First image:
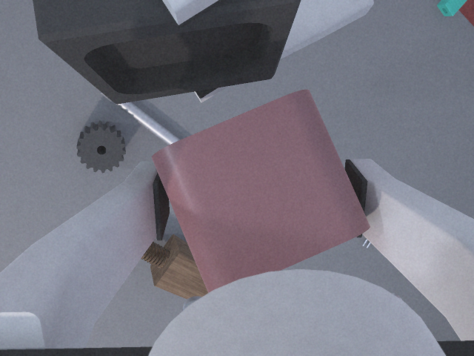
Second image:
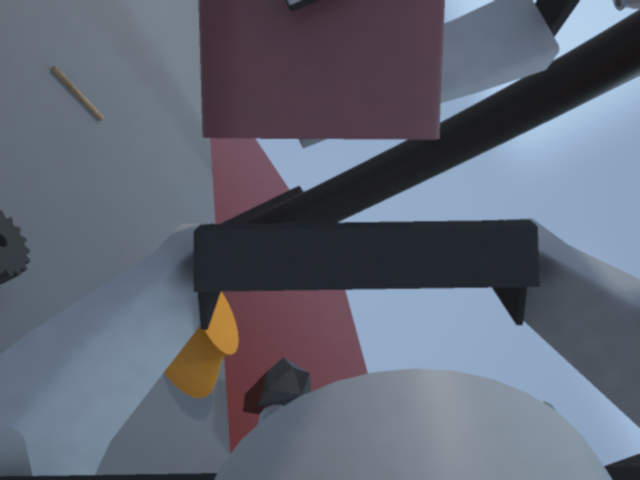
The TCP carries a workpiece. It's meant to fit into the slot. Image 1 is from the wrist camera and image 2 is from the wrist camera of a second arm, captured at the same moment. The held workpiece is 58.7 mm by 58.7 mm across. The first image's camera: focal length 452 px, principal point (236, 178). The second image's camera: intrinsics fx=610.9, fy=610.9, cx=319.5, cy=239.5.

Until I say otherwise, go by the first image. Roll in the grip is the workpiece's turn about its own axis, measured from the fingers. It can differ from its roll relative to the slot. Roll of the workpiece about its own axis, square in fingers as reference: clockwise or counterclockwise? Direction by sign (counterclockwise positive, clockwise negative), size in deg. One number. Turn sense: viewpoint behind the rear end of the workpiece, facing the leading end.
0
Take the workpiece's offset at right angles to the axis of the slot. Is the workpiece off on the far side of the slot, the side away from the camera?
Yes
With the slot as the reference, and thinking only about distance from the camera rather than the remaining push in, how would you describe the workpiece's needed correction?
Closer to the camera
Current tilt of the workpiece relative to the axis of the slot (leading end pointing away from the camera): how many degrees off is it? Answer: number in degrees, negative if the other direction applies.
+1
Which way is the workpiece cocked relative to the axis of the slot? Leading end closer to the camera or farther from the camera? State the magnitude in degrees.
farther, 1°
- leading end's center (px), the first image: (231, 133)
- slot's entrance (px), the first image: (185, 64)
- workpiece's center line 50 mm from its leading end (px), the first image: (283, 254)
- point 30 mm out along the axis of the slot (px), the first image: (199, 146)
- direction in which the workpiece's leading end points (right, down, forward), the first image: [-0.40, -0.92, 0.06]
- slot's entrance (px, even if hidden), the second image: (358, 231)
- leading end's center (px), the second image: (320, 136)
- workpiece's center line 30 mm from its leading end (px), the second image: (321, 23)
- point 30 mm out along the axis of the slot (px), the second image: (357, 131)
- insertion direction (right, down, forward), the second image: [0.01, 1.00, -0.05]
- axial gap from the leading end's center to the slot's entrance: 25.8 mm
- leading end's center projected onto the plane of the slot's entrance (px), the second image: (322, 229)
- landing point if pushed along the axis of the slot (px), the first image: (219, 68)
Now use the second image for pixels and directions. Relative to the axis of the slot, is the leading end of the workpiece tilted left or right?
left
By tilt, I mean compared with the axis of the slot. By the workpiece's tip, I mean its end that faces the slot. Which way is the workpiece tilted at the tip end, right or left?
Left
